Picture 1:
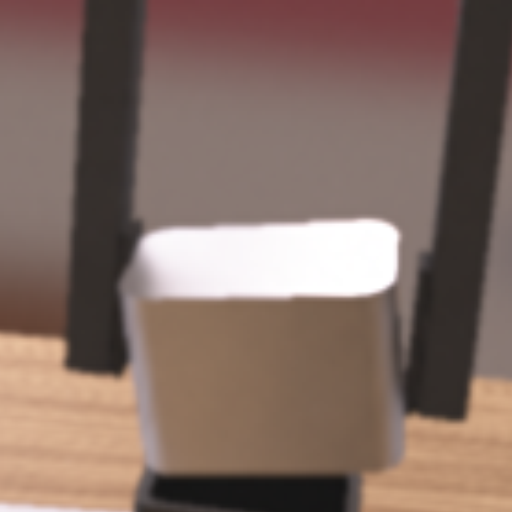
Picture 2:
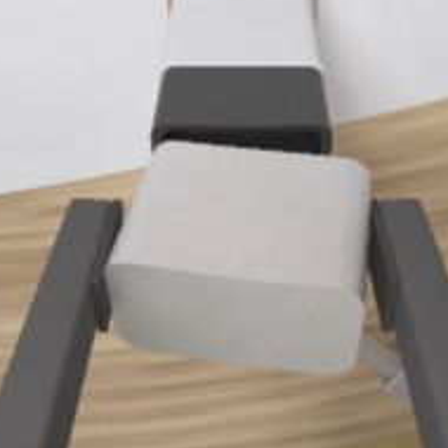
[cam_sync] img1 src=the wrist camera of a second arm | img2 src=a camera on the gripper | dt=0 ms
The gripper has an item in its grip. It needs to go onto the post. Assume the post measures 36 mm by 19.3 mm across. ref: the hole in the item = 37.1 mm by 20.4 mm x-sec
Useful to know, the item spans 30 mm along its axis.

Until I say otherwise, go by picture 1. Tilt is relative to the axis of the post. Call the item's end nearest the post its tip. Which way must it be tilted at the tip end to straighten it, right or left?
left
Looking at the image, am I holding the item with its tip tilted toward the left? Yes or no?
No
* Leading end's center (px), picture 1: (276, 431)
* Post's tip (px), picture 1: (250, 486)
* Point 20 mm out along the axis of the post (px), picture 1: (259, 375)
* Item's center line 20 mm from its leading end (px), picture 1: (265, 319)
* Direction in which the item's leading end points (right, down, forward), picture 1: [0.12, 0.93, 0.36]
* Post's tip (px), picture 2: (241, 164)
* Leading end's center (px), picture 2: (259, 197)
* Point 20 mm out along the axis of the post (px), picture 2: (240, 232)
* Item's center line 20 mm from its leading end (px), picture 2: (242, 277)
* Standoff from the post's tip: 10.4 mm
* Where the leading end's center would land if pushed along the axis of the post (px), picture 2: (258, 164)
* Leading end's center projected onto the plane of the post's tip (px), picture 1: (272, 488)
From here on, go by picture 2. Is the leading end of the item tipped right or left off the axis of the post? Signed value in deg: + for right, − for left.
9.3
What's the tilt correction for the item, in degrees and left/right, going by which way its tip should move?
9.3° left
